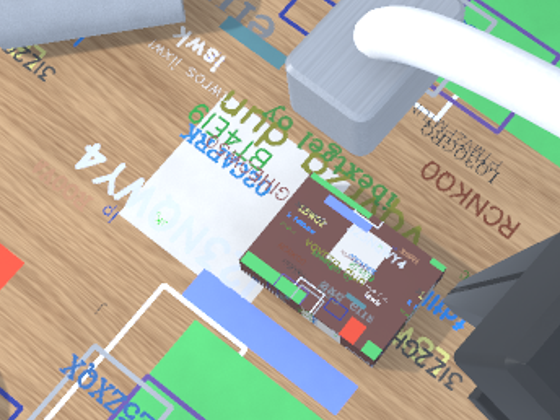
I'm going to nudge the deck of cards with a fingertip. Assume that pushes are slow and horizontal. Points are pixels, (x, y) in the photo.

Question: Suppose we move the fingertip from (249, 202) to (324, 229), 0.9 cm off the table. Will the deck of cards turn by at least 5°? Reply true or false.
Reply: true
